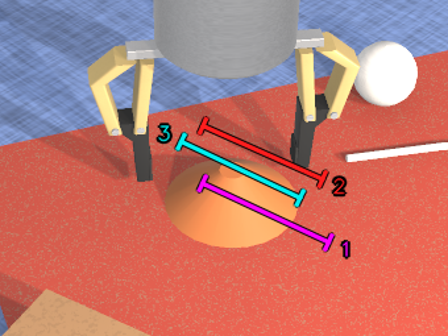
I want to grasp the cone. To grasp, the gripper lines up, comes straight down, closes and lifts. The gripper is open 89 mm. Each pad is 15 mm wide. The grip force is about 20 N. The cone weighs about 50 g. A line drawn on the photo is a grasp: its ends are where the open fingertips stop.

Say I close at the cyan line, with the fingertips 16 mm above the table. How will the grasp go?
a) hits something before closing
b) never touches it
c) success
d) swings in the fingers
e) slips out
e
